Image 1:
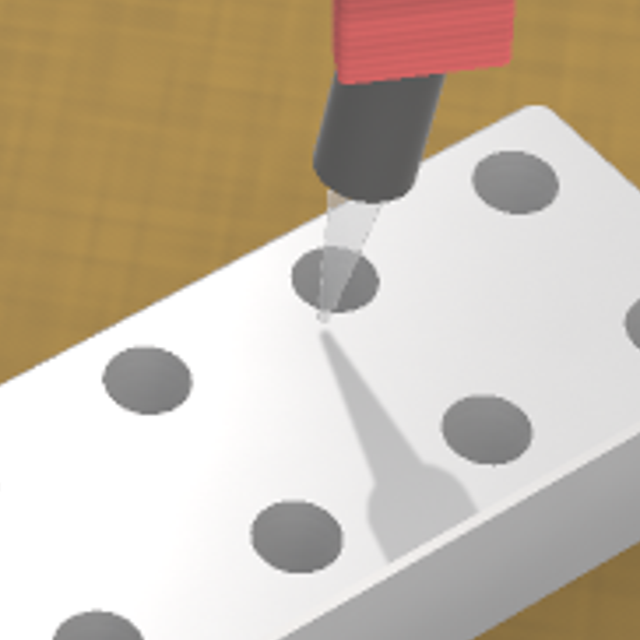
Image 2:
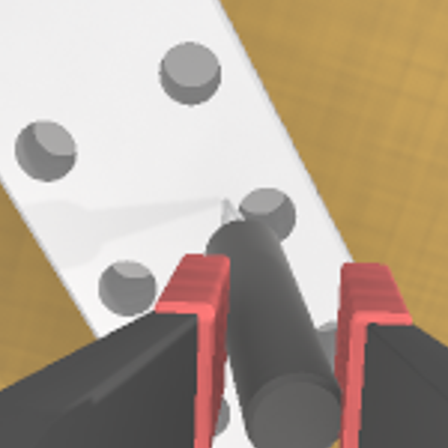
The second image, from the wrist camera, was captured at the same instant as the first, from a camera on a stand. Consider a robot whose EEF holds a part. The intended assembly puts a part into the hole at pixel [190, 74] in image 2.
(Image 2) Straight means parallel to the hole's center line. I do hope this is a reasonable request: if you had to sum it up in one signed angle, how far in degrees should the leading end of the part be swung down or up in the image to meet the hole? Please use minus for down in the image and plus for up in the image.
-7°
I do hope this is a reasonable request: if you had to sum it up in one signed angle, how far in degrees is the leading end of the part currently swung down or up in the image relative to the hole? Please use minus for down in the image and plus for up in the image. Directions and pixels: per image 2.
+7°
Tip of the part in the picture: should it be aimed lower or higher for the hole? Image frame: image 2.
lower
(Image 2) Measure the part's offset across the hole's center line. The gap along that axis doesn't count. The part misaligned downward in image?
Yes
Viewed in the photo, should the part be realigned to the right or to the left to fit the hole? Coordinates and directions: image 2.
Left
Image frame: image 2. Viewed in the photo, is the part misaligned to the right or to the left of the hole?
Right
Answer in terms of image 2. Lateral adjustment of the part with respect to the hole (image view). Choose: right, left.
Left
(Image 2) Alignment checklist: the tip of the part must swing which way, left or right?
right
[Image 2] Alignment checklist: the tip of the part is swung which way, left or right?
left
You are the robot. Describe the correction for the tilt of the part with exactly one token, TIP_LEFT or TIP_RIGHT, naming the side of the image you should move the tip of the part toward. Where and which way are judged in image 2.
TIP_RIGHT
